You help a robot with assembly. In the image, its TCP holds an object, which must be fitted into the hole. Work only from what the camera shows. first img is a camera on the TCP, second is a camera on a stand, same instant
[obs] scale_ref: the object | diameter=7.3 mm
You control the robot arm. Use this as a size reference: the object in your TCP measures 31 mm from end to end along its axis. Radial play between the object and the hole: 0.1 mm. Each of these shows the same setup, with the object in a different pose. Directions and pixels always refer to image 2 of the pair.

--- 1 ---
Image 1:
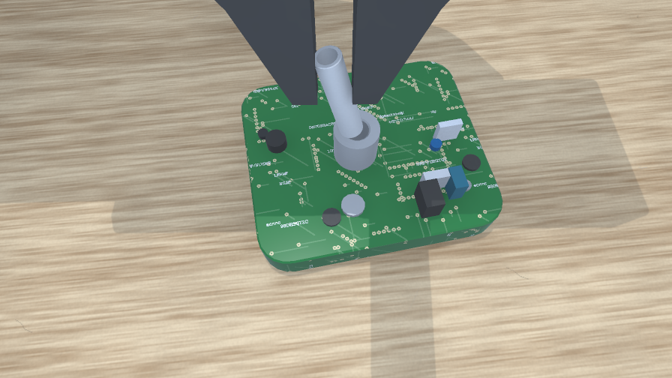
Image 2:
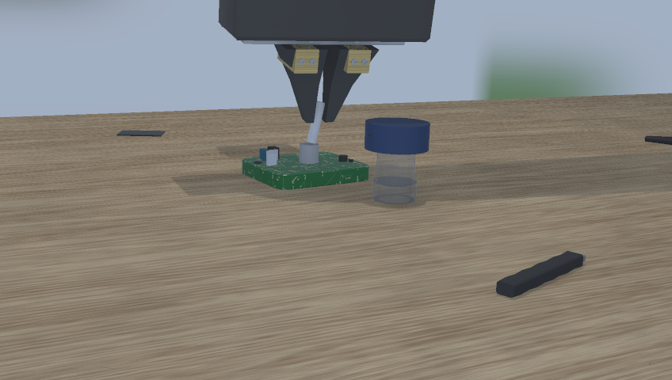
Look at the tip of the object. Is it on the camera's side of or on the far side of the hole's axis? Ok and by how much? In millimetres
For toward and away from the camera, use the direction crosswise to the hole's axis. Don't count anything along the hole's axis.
far side, 1 mm
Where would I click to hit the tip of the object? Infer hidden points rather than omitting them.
[311, 142]
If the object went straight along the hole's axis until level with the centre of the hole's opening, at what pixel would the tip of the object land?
[311, 143]

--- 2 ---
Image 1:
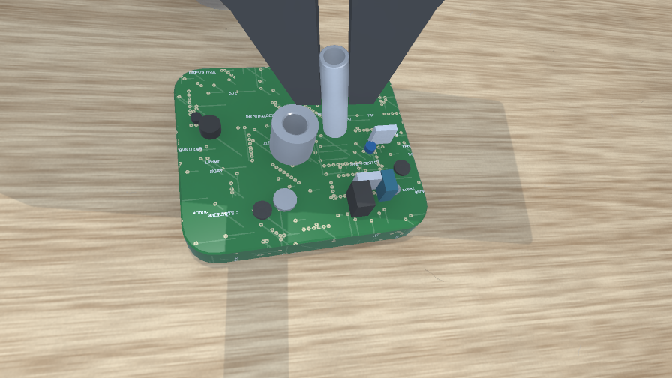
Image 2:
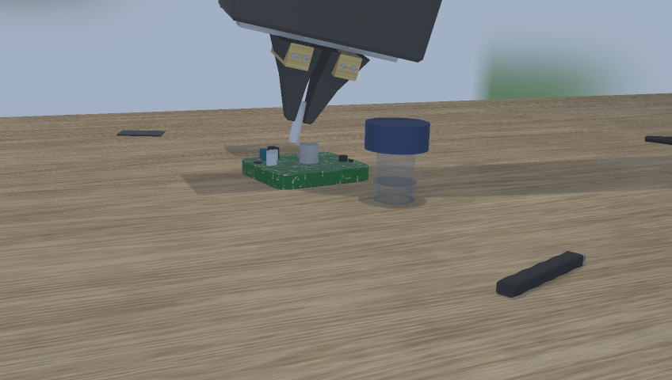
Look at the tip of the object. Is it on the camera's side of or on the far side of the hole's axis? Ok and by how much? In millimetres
camera's side, 3 mm
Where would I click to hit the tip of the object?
[293, 142]
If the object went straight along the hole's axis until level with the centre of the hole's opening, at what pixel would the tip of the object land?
[293, 144]

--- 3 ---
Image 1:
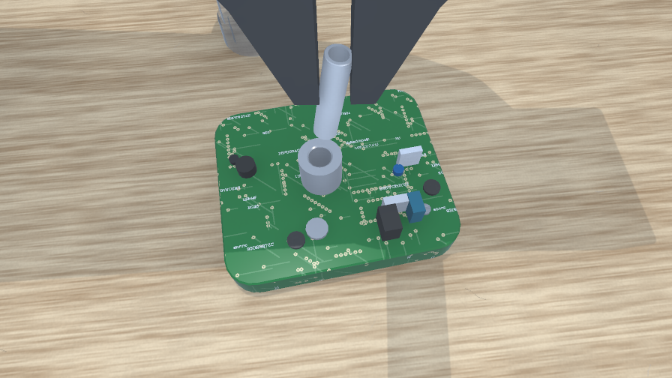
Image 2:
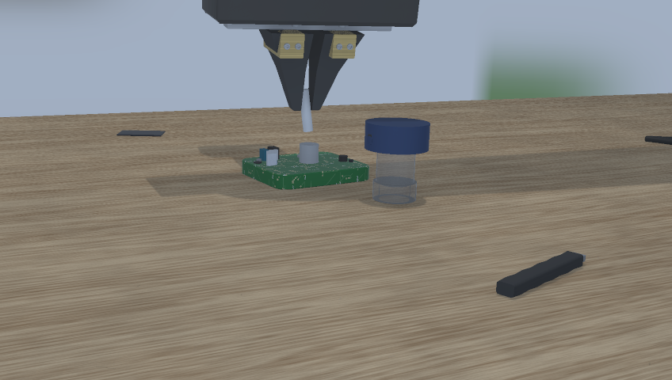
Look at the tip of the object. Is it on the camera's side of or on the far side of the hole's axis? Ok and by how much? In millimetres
camera's side, 3 mm
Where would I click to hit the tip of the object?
[308, 130]
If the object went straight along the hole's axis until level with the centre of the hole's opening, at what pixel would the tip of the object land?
[307, 144]
